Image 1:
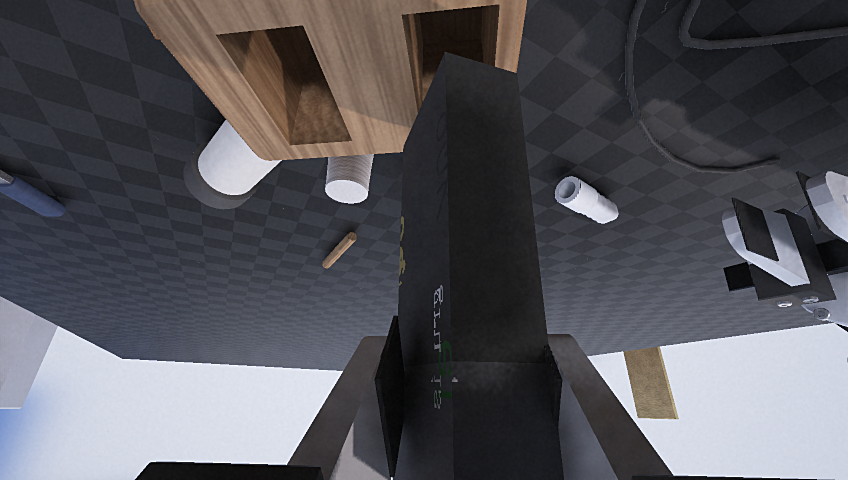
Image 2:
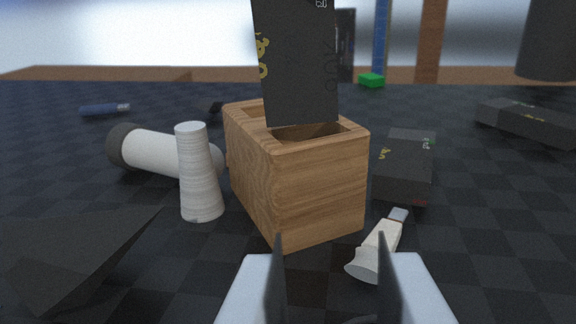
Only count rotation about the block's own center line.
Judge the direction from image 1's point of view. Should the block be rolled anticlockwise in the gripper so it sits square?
Yes
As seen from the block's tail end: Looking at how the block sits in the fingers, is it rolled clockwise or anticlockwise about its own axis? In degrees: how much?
Clockwise, 24.6°
